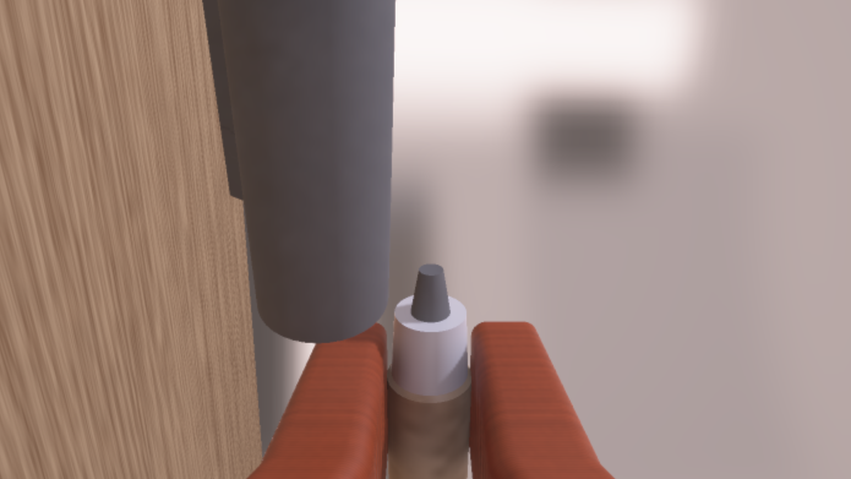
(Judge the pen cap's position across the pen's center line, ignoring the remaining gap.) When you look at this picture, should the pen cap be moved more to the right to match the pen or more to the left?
right
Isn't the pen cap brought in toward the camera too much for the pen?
Yes
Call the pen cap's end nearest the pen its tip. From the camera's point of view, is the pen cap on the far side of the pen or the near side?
The near side
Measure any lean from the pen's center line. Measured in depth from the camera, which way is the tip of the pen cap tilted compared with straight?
Away from the camera
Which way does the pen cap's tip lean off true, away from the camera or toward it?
Away
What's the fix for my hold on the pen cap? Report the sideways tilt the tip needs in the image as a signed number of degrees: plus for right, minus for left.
2°
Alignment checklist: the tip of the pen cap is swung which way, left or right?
left
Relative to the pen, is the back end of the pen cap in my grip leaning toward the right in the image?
Yes
